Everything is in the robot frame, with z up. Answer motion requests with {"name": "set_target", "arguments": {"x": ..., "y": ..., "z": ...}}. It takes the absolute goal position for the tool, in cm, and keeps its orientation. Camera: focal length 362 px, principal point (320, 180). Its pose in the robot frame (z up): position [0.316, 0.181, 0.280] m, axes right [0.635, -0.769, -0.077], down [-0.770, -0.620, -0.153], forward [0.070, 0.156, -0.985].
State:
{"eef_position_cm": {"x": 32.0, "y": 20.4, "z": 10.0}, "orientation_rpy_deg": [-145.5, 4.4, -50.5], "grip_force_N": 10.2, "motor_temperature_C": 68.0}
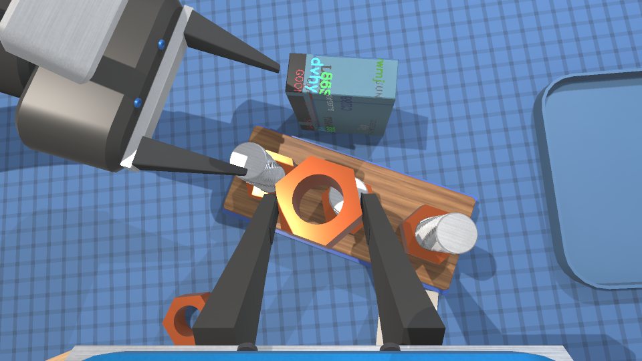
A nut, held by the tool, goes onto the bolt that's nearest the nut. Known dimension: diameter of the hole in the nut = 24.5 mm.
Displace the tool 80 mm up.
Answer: {"name": "set_target", "arguments": {"x": 32.0, "y": 20.4, "z": 18.0}}

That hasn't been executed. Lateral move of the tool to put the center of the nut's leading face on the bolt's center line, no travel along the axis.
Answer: {"name": "set_target", "arguments": {"x": 33.5, "y": 19.9, "z": 10.0}}
